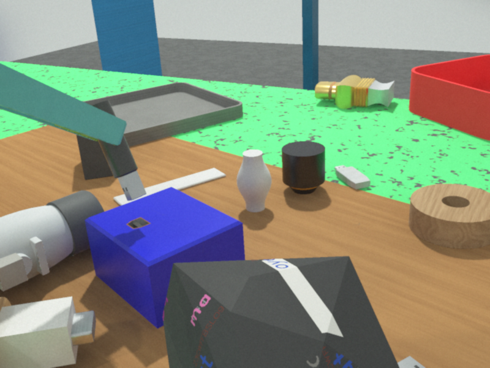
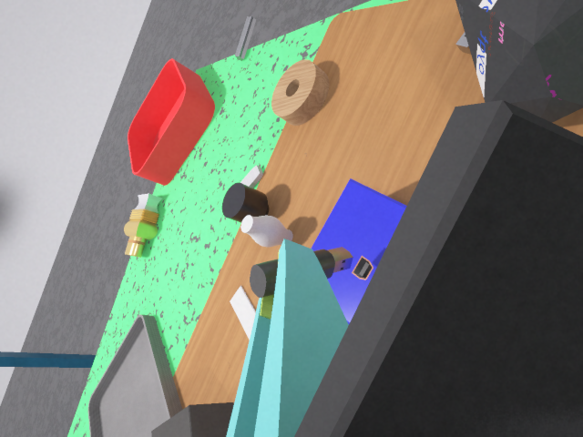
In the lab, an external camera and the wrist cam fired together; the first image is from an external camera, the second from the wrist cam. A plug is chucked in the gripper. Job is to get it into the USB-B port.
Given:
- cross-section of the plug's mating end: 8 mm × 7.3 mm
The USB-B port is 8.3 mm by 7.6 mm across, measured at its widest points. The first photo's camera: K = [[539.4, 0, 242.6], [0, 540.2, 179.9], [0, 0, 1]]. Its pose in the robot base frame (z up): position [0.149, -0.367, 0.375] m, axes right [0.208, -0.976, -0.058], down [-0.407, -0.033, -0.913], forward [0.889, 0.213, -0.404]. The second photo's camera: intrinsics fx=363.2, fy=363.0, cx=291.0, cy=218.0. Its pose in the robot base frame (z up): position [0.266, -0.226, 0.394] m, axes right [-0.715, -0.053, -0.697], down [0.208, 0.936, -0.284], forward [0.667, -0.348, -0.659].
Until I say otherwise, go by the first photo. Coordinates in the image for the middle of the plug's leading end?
(136, 197)
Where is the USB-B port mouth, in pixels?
(137, 223)
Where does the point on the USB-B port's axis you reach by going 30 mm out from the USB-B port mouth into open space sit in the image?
(128, 165)
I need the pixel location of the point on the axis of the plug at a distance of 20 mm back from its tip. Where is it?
(119, 157)
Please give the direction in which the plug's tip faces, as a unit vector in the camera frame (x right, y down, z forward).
[0.37, 0.92, 0.14]
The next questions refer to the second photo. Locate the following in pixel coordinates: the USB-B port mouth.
(363, 268)
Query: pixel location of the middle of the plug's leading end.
(346, 258)
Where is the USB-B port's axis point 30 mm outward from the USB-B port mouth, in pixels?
(321, 254)
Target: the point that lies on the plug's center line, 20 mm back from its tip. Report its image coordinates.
(311, 267)
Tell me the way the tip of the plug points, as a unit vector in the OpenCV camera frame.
[0.78, -0.11, 0.61]
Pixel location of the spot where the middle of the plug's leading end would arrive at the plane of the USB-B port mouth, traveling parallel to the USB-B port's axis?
(364, 264)
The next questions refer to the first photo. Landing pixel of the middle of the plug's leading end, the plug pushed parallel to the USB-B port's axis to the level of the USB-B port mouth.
(140, 224)
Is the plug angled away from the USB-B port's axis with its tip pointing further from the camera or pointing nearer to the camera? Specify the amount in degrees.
19 degrees nearer
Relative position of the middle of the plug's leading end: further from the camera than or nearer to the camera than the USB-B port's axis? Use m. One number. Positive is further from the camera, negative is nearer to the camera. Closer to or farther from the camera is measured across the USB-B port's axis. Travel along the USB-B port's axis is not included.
-0.0014
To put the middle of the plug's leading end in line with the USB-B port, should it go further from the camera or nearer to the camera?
further
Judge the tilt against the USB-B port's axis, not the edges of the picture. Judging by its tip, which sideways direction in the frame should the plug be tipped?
Left
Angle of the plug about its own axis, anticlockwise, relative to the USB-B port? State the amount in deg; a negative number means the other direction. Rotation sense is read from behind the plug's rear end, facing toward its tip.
0
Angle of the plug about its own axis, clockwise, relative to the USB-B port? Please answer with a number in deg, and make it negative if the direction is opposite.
0
